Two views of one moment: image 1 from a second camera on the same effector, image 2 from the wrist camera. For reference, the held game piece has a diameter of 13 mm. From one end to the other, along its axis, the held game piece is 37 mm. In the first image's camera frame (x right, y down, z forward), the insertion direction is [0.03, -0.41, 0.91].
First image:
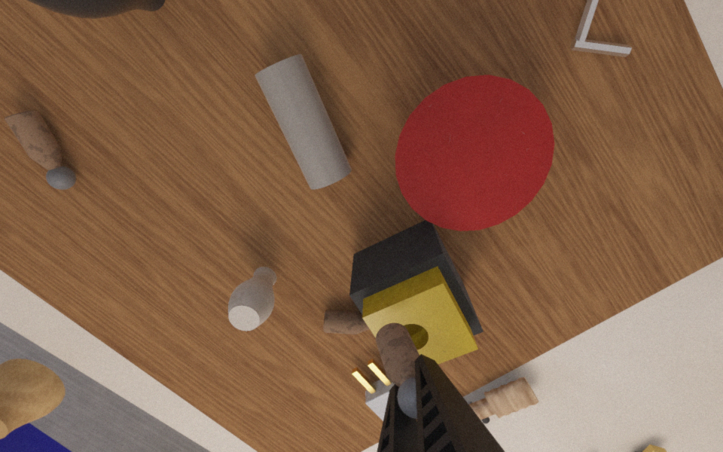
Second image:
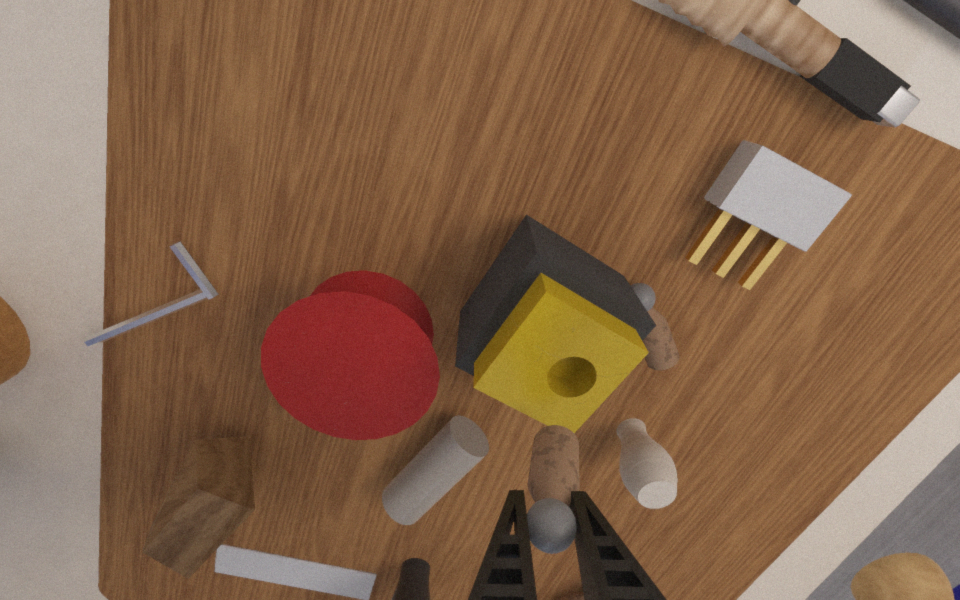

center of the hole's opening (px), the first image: x=411, y=337
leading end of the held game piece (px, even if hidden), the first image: x=391, y=336
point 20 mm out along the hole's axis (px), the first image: x=416, y=373
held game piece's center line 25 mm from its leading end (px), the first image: x=410, y=382
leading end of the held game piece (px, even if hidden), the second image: x=556, y=443
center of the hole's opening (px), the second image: x=571, y=377
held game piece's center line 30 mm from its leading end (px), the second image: x=551, y=520
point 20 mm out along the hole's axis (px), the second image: x=584, y=421
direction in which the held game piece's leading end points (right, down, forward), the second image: [0.18, -0.34, 0.92]
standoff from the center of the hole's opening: 13.1 mm
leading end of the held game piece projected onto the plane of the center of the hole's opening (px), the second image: x=550, y=414
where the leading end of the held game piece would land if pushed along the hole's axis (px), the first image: x=390, y=315
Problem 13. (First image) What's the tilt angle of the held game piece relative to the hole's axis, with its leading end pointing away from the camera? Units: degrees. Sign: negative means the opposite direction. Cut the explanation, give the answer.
4
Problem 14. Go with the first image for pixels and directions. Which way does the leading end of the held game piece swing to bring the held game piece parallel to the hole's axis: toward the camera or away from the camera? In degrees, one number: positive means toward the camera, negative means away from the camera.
4
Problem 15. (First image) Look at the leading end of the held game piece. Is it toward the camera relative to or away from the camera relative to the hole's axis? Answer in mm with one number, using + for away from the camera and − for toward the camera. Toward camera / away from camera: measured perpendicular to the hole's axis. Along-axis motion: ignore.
-12.6
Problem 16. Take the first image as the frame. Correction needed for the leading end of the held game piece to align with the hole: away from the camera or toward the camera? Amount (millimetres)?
away, 12.6 mm
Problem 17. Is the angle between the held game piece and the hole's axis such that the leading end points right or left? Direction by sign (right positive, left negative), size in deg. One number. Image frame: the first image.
-12
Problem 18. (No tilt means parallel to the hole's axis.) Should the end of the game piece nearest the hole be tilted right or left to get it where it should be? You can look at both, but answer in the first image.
right
